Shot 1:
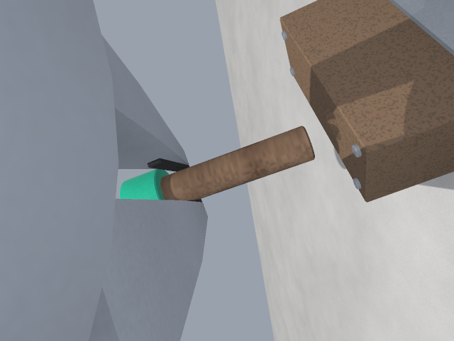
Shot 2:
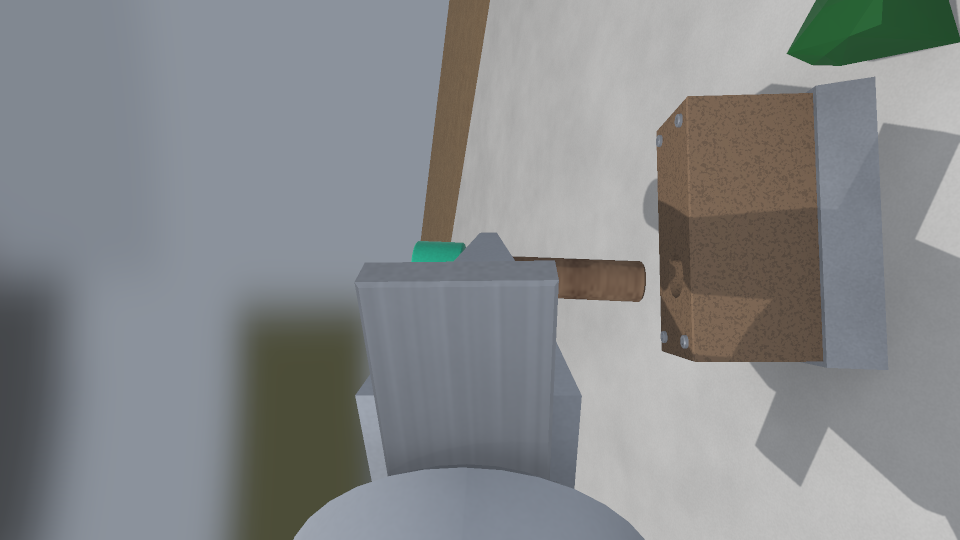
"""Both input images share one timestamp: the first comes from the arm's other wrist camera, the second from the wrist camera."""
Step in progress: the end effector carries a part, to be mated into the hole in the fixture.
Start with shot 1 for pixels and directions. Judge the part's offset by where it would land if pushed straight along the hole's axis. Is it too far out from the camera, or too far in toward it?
Too far out from the camera, 2.3 mm.
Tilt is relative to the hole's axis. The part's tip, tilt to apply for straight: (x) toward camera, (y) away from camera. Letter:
y
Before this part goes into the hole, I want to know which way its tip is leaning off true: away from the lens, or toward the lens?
Toward the lens
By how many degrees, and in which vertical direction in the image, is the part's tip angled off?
2° down
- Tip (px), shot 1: (309, 142)
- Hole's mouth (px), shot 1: (332, 122)
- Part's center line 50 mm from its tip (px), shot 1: (189, 184)
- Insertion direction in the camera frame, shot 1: [0.92, -0.36, -0.15]
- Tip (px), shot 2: (641, 281)
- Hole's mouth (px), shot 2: (675, 276)
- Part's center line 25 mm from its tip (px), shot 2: (565, 278)
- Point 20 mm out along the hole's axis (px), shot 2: (613, 276)
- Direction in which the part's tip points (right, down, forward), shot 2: [1.00, 0.04, -0.06]
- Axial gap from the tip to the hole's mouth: 10.0 mm
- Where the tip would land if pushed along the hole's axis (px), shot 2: (671, 281)
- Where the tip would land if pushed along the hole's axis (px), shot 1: (335, 132)
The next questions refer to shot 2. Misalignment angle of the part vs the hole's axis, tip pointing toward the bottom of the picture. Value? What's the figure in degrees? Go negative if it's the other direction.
+3
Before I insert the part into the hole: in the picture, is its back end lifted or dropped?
Lifted
